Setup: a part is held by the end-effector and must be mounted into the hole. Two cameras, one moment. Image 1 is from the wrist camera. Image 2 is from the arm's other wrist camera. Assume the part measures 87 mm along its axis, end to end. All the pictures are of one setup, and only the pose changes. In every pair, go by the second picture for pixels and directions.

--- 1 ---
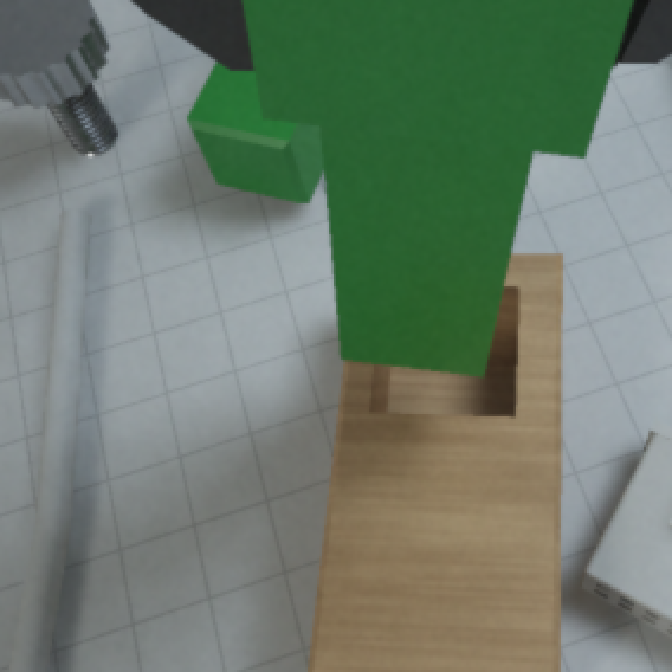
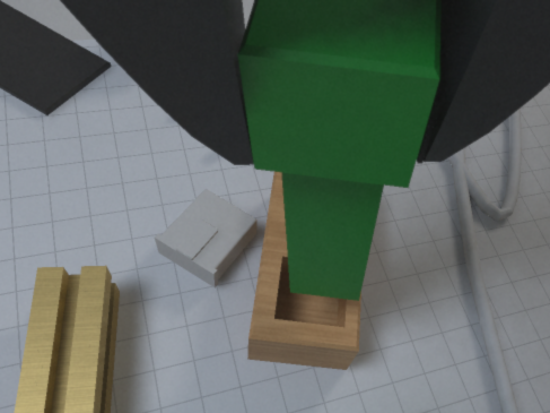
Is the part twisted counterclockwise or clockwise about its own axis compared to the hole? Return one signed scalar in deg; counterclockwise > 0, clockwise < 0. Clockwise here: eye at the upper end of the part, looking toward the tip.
-3
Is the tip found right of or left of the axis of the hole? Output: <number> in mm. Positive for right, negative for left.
2.6
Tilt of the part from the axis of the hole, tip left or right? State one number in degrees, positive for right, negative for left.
7
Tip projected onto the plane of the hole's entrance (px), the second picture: (321, 289)

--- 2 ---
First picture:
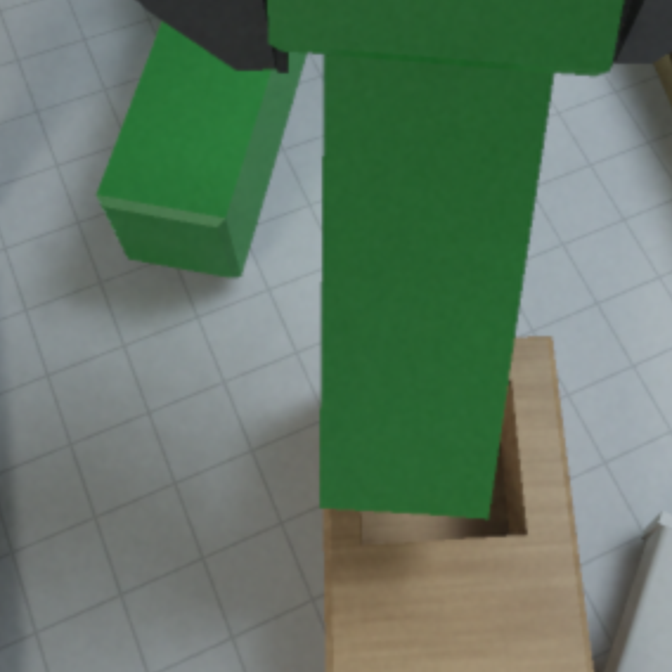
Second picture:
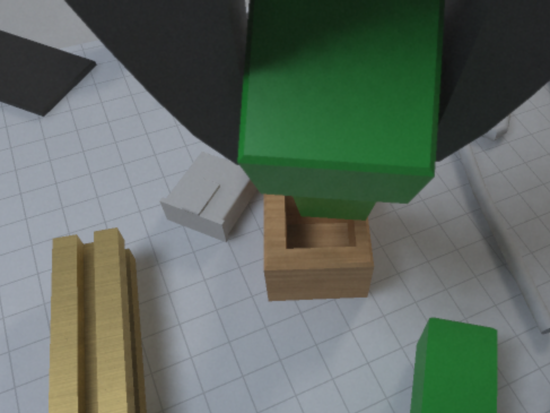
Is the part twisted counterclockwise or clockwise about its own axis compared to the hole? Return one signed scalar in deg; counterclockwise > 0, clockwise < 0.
-7
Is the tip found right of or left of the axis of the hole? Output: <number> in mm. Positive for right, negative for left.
4.7
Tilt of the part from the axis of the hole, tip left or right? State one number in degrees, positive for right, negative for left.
1
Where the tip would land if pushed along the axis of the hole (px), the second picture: (333, 210)

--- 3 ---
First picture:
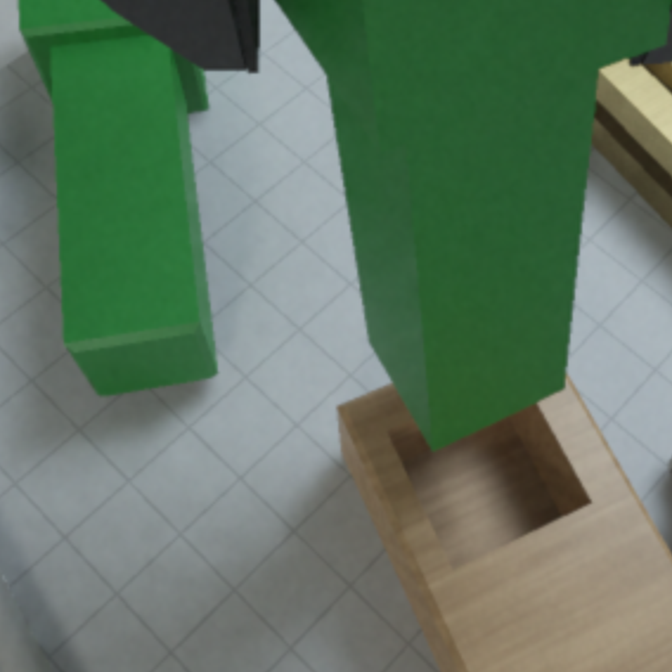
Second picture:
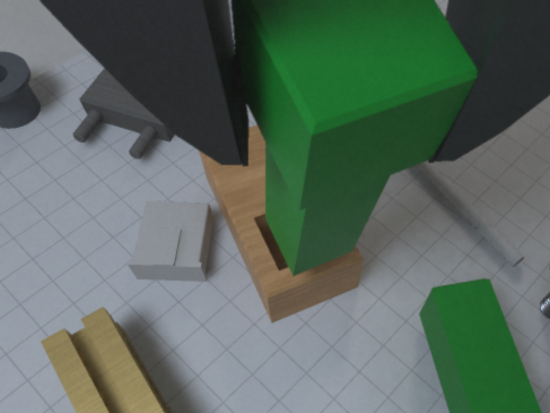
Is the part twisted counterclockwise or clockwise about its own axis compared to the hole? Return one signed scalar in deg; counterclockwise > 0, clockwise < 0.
1
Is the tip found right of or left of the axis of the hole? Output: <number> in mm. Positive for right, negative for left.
3.9
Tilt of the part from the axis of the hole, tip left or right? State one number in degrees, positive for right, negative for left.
-4
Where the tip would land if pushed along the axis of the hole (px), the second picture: (308, 257)

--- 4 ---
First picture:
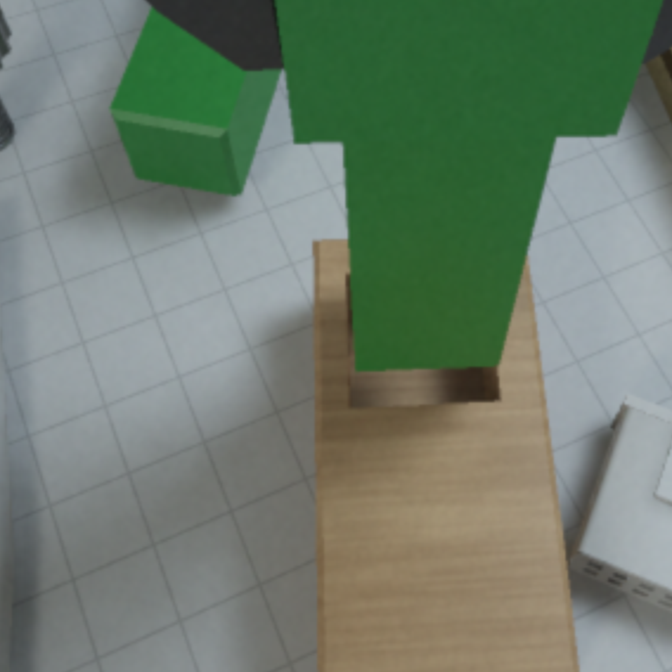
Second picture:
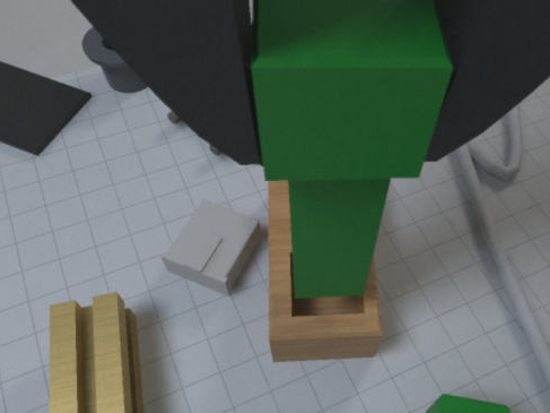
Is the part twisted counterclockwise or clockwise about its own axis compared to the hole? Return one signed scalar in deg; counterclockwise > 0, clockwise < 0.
0
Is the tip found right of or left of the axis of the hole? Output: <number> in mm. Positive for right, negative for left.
0.0
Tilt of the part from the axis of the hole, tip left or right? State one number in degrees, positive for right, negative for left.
0
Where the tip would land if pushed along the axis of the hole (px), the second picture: (326, 282)
